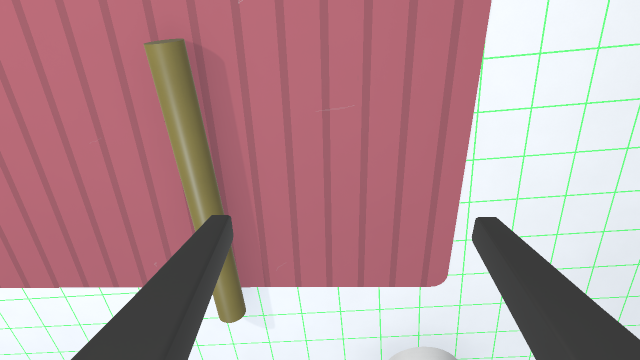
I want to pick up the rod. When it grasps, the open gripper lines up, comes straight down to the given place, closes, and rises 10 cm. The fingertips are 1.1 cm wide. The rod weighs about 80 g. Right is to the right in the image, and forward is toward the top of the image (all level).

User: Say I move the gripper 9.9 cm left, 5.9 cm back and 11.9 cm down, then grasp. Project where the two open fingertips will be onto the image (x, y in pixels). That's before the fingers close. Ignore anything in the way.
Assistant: (143, 200) and (263, 201)

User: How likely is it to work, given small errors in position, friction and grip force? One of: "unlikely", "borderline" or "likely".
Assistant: likely
